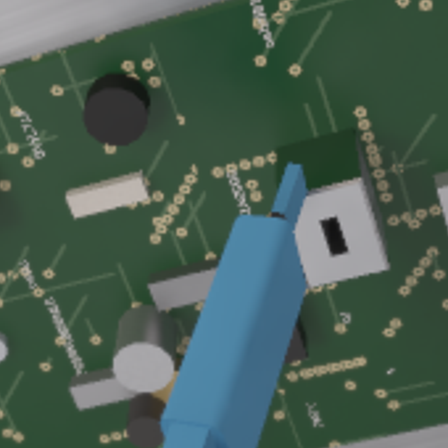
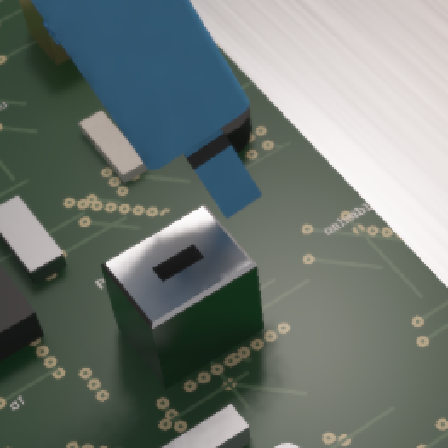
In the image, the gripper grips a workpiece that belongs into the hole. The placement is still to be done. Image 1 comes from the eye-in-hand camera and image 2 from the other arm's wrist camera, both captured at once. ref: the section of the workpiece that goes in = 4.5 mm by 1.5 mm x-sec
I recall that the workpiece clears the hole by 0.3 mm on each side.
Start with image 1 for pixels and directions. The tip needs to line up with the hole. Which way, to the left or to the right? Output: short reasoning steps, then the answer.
Tip at (298, 177), hole at (334, 236)
Gap along the axis ≈ 0.9 mm
Pushed straight in, it lands at (297, 173)
Its miss has a component of 30.9 px to the left
Scale that way ≈ 8.94 px/mm
Offset = 30.9 / 8.94 = 3.5 mm
Final answer: Right
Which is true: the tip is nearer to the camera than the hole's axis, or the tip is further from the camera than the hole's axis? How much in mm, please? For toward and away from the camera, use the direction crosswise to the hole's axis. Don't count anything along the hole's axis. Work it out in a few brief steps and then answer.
Image 1: tip at (298, 177), hole at (334, 236)
Image 2: tip at (242, 204), hole at (178, 262)
Let g be the gap along the axis, d the offset away from image 1's camera, and s the offset to the right in image 1
s ≈ -3.5 mm
In image 1 it looks -6.9 mm out along the axis: 0.54 g + 0.84 d + 0.02 s = -6.9
In image 2 it looks 4.8 mm out along the axis: 0.59 g - 0.18 d - 0.79 s = 4.8
Solving: g = 0.8 mm, d = -8.7 mm
Final answer: Nearer, 8.7 mm
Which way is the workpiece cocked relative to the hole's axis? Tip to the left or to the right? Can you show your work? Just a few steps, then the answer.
Tip at (298, 177)
30 mm back along its center line: (221, 400)
If it were straight, that would be at (308, 342)
The difference has a component of 94.9 px to the left
At about 10.64 px/mm, that's 94.9 / 10.64 = 8.9 mm
Its tail end leans asin(8.9 / 30) = 17° that way, so its tip points to the right
Final answer: Right
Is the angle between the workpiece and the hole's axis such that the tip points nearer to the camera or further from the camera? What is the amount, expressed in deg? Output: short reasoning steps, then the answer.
Tip at (298, 177)
30 mm back along its center line: (221, 400)
If it were straight, that would be at (308, 342)
The difference has a component of 70.4 px further from the camera
At about 8.54 px/mm, that's 70.4 / 8.54 = 8.2 mm
Its tail end leans asin(8.2 / 30) = 16° that way, so its tip points nearer to the camera
Final answer: Nearer, 16 degrees
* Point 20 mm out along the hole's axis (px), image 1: (345, 343)
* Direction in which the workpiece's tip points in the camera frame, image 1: [0.34, -0.70, 0.63]
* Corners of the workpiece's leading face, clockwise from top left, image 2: (221, 212), (257, 188), (262, 195), (226, 219)
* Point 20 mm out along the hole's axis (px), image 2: (153, 134)
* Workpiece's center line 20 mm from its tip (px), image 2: (149, 59)
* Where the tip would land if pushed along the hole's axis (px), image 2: (242, 209)
